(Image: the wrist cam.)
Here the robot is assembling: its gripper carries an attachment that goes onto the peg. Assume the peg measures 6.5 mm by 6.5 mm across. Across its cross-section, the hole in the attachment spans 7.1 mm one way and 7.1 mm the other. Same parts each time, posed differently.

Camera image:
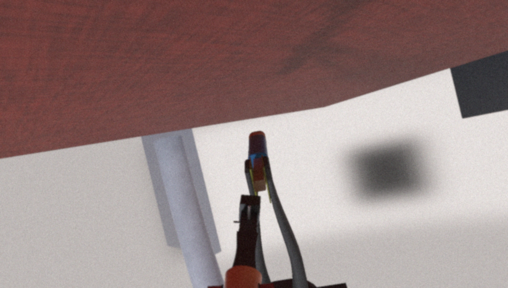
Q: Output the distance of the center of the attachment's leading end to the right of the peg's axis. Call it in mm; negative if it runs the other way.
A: -5.1
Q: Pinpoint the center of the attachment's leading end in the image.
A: (250, 203)
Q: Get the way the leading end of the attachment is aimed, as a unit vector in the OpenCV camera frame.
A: [0.05, -0.39, 0.92]

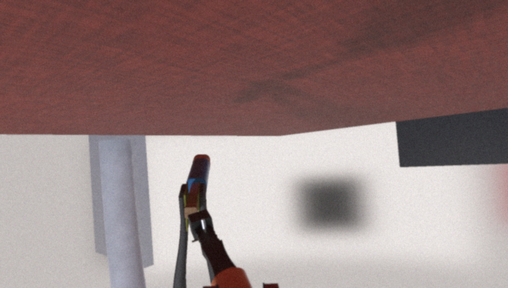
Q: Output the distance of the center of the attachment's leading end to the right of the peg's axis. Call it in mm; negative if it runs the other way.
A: +5.0
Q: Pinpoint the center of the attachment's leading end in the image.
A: (198, 220)
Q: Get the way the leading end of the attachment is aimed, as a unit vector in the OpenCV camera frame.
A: [-0.39, -0.24, 0.89]

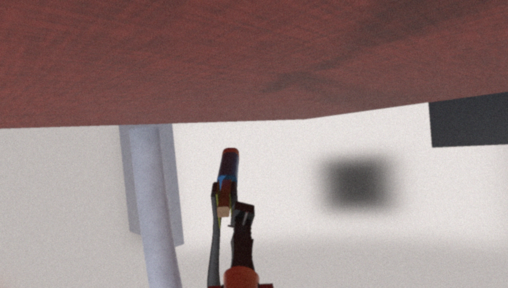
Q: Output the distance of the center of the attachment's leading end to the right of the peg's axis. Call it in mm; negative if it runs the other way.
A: +10.5
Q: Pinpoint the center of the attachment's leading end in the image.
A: (242, 211)
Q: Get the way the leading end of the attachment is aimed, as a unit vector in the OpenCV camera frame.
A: [-0.02, -0.31, 0.95]

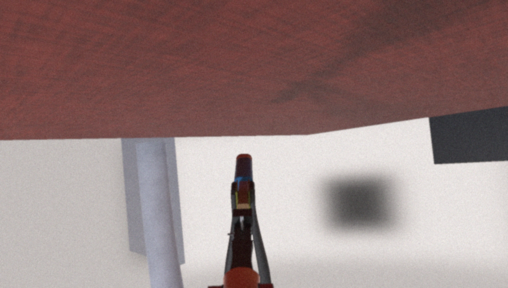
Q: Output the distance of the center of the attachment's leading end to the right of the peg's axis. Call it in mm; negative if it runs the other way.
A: 0.0
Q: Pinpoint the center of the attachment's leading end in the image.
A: (242, 217)
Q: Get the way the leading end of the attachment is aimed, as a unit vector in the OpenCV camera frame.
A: [-0.02, -0.25, 0.97]

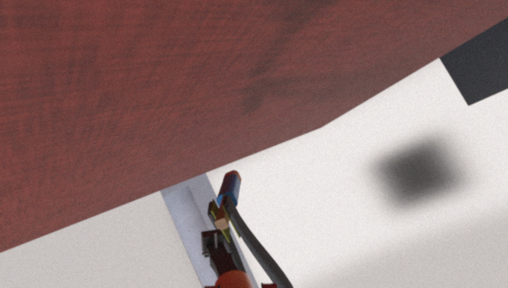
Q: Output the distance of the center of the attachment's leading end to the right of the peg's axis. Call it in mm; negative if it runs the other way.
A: -3.3
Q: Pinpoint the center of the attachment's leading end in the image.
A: (211, 239)
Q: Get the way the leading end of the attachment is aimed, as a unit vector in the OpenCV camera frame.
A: [-0.29, -0.05, 0.95]

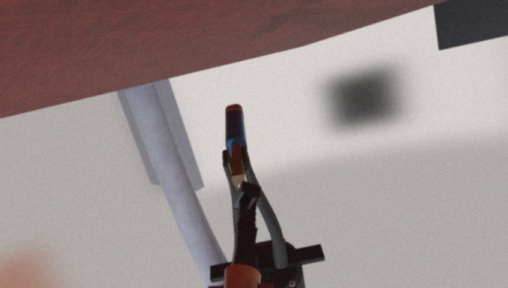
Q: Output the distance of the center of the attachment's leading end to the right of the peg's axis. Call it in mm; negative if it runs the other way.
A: +4.8
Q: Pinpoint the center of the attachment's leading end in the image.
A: (248, 190)
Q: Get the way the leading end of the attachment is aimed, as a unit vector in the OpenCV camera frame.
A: [0.03, -0.51, 0.86]

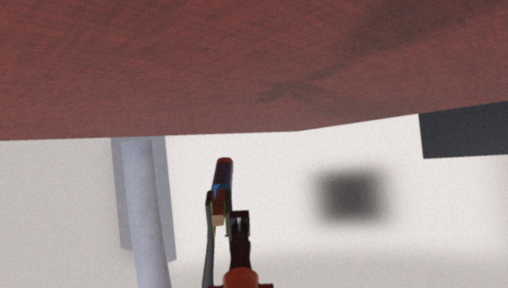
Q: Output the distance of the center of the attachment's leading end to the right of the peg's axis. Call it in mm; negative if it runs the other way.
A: +11.6
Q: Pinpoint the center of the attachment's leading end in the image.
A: (239, 219)
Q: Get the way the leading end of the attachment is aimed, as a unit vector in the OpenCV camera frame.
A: [-0.05, -0.24, 0.97]

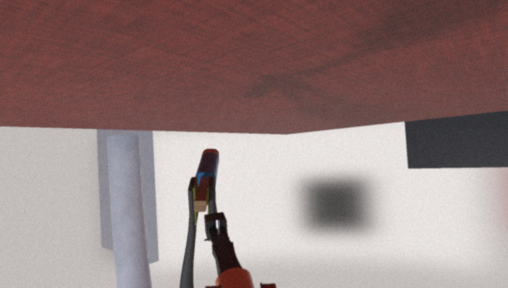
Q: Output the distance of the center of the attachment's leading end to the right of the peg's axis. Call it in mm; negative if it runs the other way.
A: +8.8
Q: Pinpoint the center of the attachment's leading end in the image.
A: (214, 221)
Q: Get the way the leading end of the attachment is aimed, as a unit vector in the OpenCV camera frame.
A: [-0.27, -0.22, 0.94]
